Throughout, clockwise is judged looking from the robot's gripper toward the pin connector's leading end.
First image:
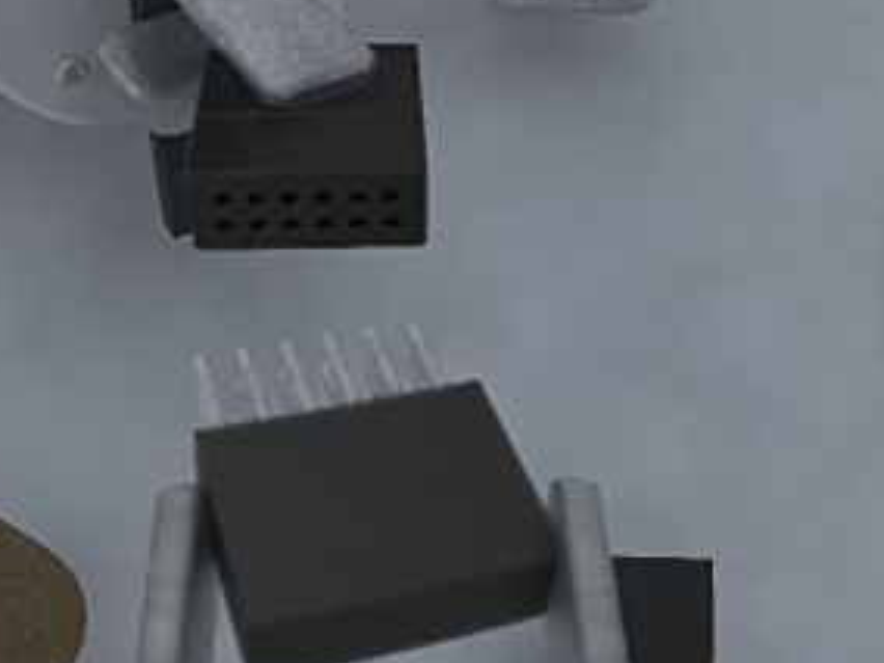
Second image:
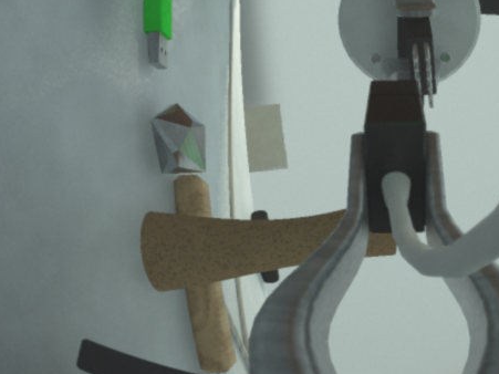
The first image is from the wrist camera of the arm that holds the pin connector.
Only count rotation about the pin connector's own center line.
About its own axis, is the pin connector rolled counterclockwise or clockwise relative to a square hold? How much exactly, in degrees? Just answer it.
clockwise, 5°
